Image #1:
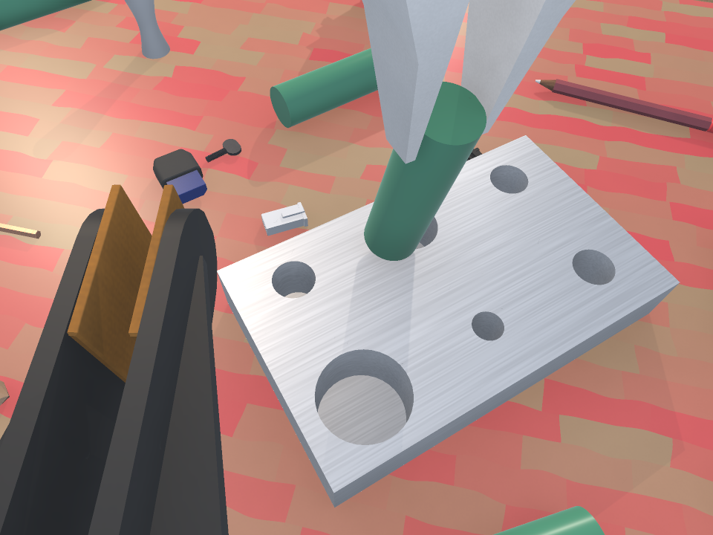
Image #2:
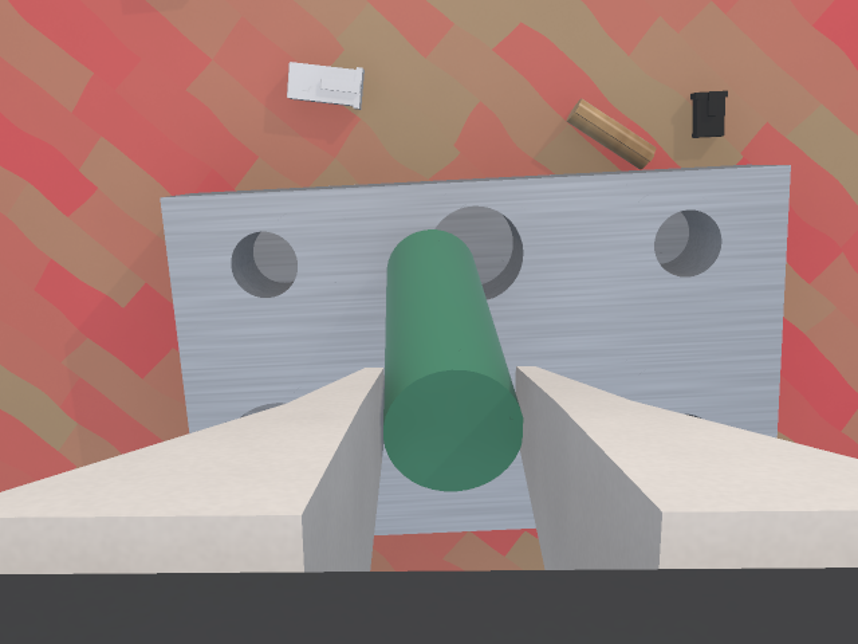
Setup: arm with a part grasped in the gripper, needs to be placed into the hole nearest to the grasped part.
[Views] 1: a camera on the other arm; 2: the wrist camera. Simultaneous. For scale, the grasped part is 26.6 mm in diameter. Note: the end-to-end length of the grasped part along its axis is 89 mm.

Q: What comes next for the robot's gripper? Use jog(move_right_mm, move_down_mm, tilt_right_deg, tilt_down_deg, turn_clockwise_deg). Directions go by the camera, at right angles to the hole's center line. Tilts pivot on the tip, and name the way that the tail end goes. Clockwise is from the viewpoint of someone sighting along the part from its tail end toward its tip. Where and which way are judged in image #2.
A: jog(13.3, -4.8, -3, -11, 0)
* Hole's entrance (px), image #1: (408, 225)
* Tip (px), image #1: (391, 235)
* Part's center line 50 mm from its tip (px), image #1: (417, 178)
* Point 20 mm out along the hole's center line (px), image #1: (413, 199)
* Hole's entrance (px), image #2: (475, 254)
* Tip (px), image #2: (431, 272)
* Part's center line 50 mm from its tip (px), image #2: (441, 343)
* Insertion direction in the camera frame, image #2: [0.00, -0.21, 0.98]
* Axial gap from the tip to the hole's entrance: 5.3 mm
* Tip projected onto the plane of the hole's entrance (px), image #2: (431, 270)
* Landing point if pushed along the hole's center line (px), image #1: (390, 242)
